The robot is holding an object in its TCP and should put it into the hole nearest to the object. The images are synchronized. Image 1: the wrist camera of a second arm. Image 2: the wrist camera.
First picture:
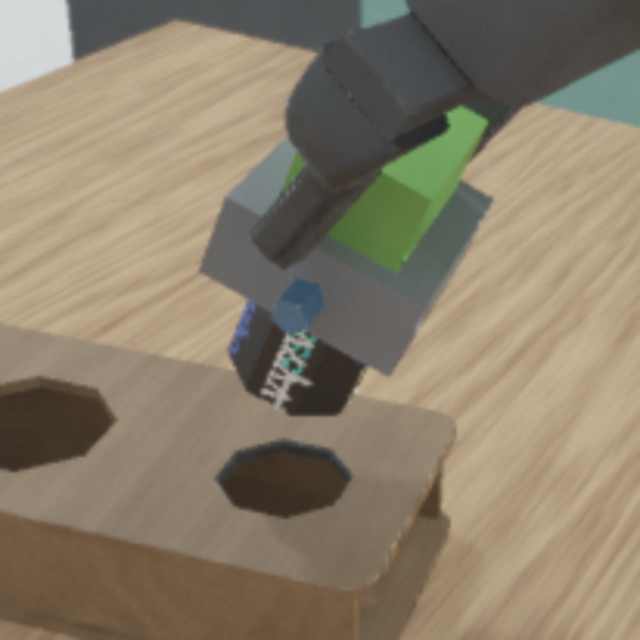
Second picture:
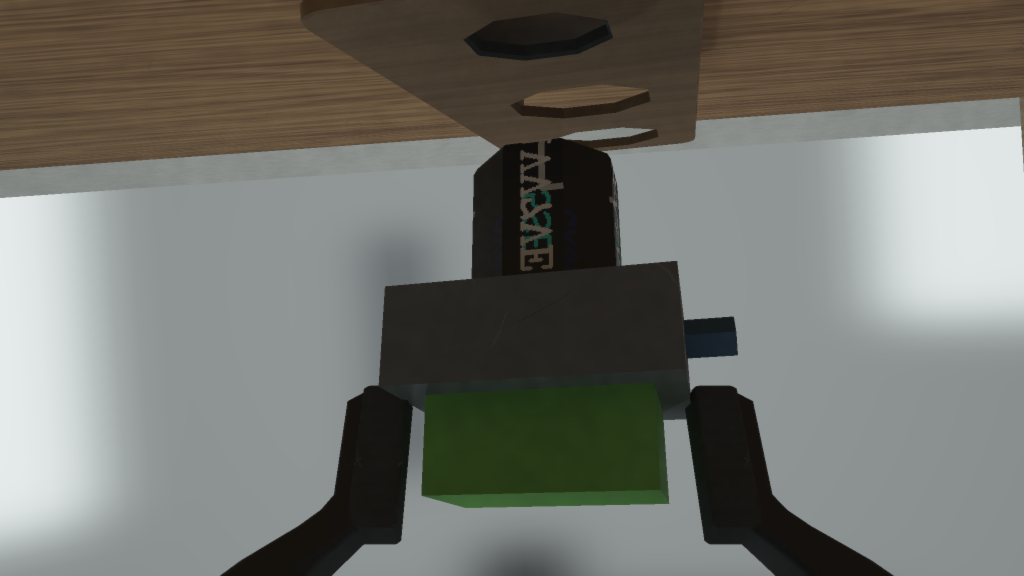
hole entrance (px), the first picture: (284, 477)
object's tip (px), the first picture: (292, 373)
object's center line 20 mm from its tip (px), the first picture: (325, 297)
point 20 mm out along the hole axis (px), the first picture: (282, 396)
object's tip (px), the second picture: (546, 174)
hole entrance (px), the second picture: (539, 38)
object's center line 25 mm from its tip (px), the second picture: (548, 299)
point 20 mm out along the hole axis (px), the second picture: (546, 143)
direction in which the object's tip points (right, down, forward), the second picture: [0.00, -0.93, 0.36]
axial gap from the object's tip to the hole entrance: 26.0 mm
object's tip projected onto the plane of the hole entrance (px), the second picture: (537, 35)
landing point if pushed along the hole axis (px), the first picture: (294, 479)
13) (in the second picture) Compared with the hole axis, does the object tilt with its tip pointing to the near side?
no
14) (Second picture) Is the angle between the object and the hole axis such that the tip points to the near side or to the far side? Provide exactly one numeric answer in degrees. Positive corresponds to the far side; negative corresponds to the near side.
22
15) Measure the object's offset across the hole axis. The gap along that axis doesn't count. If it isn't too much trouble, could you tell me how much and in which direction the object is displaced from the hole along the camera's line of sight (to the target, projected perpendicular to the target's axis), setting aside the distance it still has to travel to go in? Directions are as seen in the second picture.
2.2 mm toward the camera
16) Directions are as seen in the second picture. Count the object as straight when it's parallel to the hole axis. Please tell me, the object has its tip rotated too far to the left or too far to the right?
Too far to the right.
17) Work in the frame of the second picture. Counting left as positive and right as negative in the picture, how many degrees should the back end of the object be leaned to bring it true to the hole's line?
-2°
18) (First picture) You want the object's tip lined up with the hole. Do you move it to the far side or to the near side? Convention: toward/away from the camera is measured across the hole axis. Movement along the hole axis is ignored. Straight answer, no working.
far side
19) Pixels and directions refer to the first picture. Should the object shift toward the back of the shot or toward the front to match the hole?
Toward the back
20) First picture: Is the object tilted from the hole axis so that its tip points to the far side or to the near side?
far side
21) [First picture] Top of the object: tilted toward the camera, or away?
Toward
